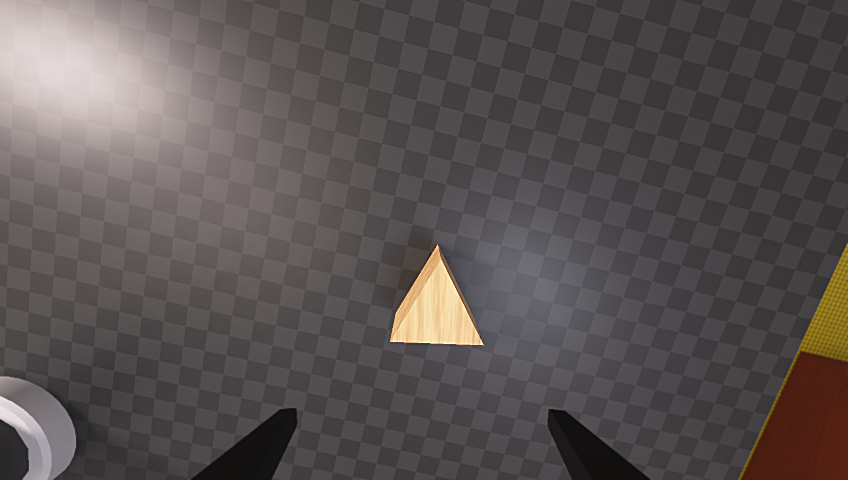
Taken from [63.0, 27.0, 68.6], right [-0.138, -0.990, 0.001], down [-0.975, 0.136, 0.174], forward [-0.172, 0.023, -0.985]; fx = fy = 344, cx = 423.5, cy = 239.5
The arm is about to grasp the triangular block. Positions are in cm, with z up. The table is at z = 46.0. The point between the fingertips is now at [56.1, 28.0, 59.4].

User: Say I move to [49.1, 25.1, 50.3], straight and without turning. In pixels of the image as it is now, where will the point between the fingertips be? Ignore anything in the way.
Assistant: [488, 411]

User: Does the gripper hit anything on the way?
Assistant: No

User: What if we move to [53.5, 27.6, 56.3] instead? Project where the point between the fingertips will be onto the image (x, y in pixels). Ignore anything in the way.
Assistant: [442, 419]

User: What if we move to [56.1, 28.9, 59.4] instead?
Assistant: [394, 419]
